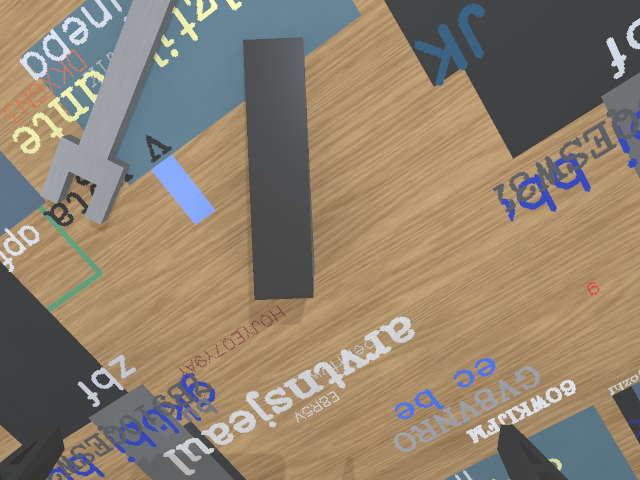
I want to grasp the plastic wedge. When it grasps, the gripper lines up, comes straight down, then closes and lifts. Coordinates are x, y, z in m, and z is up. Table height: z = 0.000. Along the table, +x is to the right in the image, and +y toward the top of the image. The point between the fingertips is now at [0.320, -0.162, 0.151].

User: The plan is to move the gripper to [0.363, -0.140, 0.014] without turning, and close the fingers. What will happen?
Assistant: A finger hits the plastic wedge on the way in.

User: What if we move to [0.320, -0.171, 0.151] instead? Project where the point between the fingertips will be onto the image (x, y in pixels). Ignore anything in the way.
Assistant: [281, 463]

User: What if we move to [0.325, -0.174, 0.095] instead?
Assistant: [306, 353]
